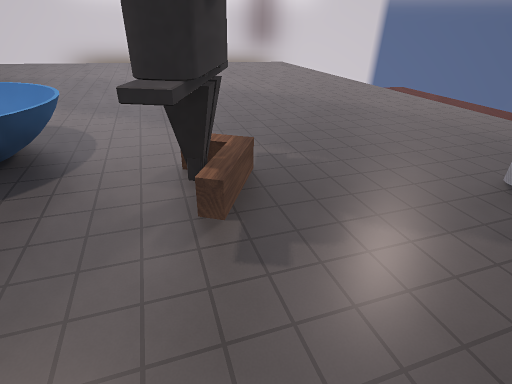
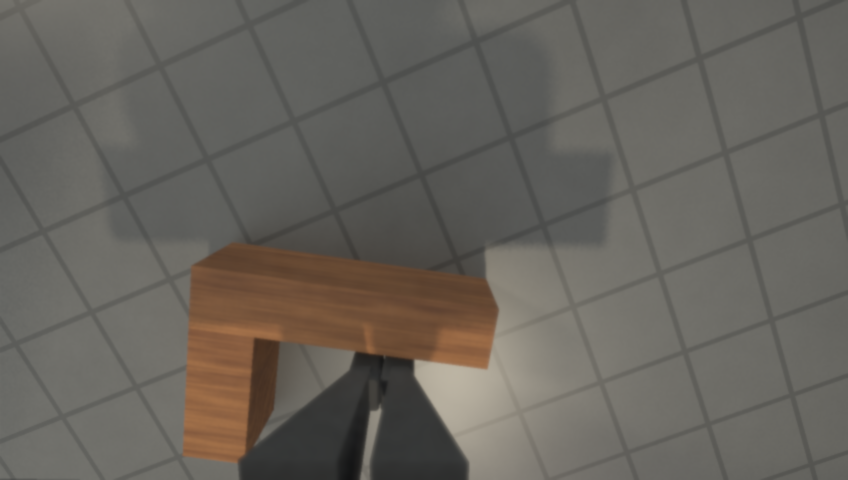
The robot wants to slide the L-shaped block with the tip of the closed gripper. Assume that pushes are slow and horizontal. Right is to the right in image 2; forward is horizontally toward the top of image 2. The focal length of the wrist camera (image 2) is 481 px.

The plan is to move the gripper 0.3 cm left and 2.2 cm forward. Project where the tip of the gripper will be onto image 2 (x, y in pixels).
(370, 286)

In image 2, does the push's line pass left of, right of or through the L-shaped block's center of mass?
Right of it

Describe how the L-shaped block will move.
It slides, and turns counterclockwise by about 25° (seen from above).
